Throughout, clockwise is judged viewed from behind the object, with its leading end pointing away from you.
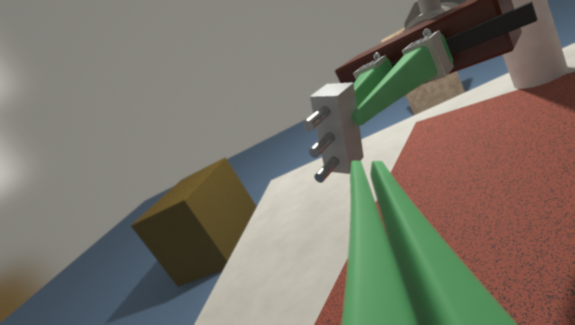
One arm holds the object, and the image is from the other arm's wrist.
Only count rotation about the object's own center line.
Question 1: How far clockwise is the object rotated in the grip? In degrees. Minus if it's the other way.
-19
